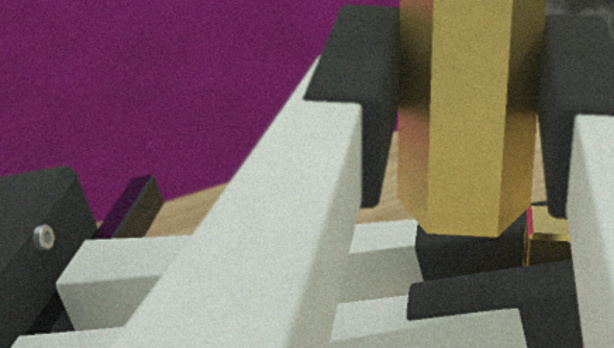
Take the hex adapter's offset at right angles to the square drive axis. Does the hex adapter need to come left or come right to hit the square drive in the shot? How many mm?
Right, 14.7 mm
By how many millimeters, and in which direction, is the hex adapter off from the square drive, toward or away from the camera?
13.1 mm toward the camera
